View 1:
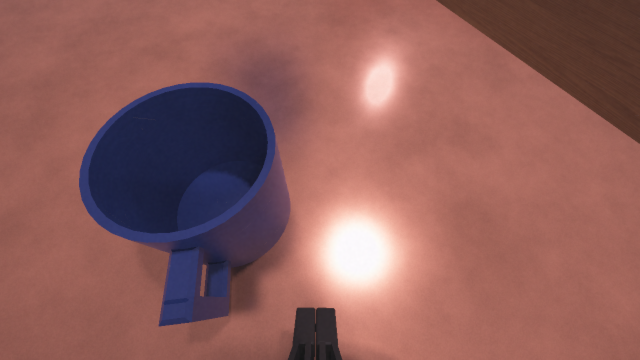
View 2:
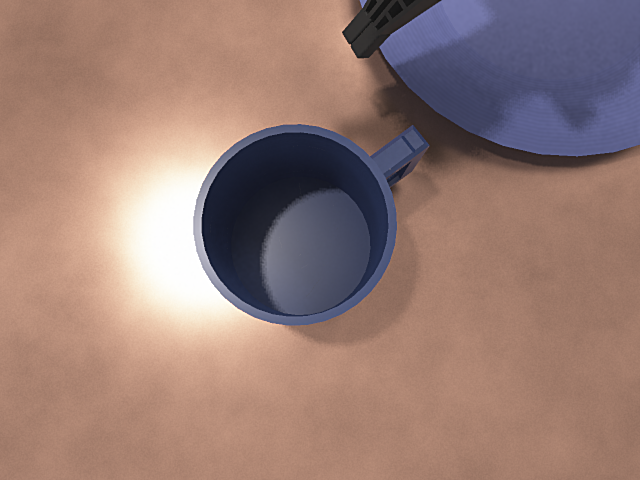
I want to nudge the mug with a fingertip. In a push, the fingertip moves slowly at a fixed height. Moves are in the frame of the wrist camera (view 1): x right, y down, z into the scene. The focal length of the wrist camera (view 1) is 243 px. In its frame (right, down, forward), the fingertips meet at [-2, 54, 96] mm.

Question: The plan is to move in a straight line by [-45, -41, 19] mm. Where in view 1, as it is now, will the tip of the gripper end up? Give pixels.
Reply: [221, 206]

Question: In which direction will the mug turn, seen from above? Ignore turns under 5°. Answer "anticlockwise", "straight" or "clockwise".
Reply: straight

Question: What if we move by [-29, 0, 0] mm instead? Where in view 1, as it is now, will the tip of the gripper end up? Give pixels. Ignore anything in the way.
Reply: [242, 316]

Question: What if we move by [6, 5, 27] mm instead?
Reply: [327, 296]

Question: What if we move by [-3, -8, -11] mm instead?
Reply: [305, 310]

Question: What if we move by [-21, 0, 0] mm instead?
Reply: [261, 316]

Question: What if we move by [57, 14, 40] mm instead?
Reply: [419, 300]

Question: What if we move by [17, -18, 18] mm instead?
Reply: [353, 257]

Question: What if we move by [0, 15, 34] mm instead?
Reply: [316, 308]
